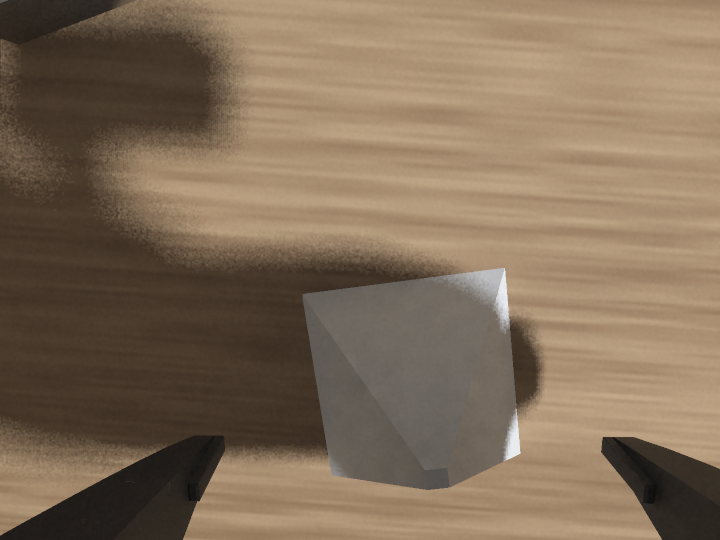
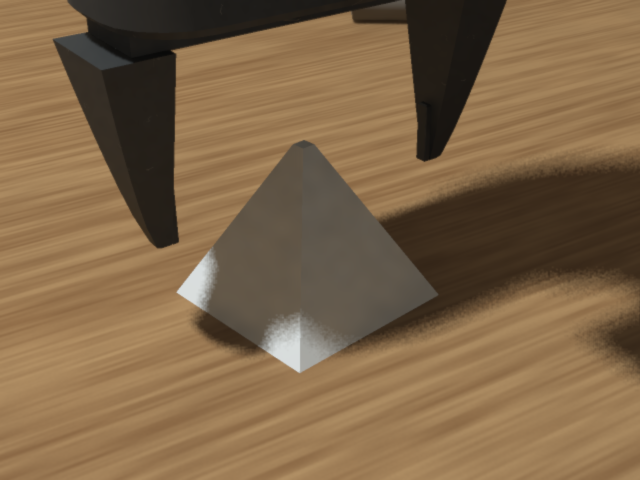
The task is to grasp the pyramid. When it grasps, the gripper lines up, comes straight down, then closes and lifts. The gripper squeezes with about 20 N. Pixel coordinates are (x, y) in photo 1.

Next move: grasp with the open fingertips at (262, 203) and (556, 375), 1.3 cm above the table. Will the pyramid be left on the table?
Yes
